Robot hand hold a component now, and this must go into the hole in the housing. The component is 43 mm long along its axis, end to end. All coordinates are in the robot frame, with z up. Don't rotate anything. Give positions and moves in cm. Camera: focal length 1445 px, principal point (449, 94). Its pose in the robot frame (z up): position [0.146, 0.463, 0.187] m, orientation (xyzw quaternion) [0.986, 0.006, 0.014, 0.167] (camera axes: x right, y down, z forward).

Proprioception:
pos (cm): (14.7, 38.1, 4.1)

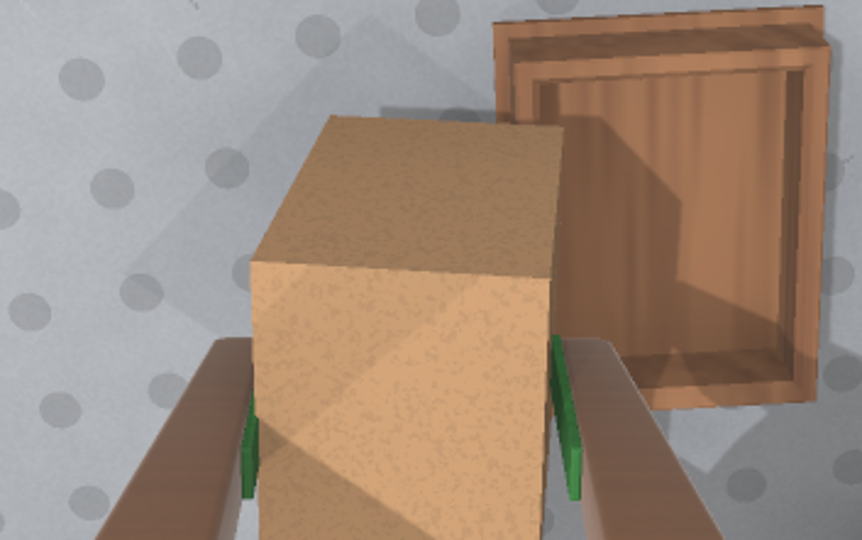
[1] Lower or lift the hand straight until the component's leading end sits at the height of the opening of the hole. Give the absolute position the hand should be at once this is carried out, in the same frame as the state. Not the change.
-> (14.7, 38.1, 3.5)
